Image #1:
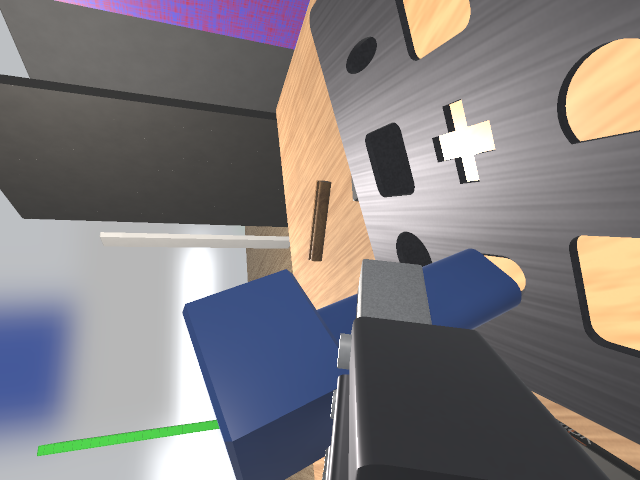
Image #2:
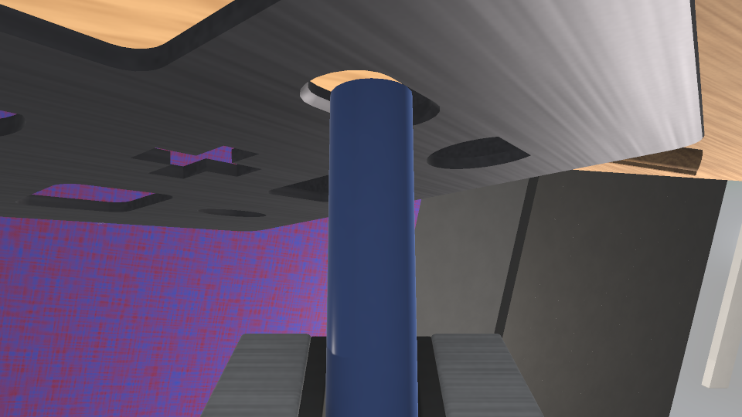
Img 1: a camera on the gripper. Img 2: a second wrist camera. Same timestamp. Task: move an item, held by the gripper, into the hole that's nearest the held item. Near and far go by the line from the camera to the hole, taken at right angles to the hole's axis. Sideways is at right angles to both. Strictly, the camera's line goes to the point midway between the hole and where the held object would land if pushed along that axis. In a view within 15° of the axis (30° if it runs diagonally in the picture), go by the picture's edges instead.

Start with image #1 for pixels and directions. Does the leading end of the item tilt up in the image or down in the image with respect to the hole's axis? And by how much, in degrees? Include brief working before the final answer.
Leading end at [489, 277]
50 mm back along its center line: [325, 352]
If it were straight, that would be at [322, 356]
The difference has a component of 2.2 px up in the image
At about 4.72 px/mm, that's 2.2 / 4.72 = 0.5 mm
Its tail end leans asin(0.5 / 50) = 1° that way, so its leading end points down in the image
So: 1 degree down
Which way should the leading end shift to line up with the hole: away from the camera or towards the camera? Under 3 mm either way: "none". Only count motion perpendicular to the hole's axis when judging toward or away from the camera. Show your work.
Image #1: leading end at [489, 277], hole at [490, 273]
Image #2: leading end at [370, 115], hole at [374, 104]
Let g be the gap along the axis, d the offset away from image #1's camera, and s the offset downward in image #1
s ≈ 0.6 mm
In image #1 it looks 0.7 mm out along the axis: 0.78 g + 0.62 d = 0.7
In image #2 it looks -0.6 mm across the axis (right is positive): 0.86 d + 0.51 s = -0.6
Solving: g = 1.7 mm, d = -1.1 mm
So: none
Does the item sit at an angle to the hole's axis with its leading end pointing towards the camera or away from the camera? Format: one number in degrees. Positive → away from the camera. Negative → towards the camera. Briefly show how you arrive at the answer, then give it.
Leading end at [489, 277]
50 mm back along its center line: [325, 352]
If it were straight, that would be at [322, 356]
The difference has a component of 4.1 px towards the camera
At about 0.96 px/mm, that's 4.1 / 0.96 = 4.3 mm
Its tail end leans asin(4.3 / 50) = 5° that way, so its leading end points away from the camera
So: 5
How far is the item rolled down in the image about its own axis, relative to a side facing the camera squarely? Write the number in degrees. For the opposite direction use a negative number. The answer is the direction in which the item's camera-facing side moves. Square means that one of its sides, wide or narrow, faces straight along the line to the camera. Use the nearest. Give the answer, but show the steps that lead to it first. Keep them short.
Across its leading end, its midline runs from [462, 254] to [519, 302]
Square to the camera, that would run from [470, 244] to [509, 311]
So it's rolled about 28° up in the image
So: -28
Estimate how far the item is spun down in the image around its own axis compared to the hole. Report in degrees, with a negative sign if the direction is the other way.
36
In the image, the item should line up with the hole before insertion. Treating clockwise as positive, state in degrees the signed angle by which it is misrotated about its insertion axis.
+36°
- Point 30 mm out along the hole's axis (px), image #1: [399, 316]
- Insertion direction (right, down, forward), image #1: [0.89, -0.33, 0.31]
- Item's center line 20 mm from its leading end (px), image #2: [371, 276]
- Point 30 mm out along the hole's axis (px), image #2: [395, 346]
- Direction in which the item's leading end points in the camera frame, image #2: [0.00, -0.98, 0.18]
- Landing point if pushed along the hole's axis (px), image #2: [369, 101]
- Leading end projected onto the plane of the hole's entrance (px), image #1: [494, 274]
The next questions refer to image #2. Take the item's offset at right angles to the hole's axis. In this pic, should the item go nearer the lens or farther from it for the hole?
Farther
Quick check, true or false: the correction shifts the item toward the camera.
False
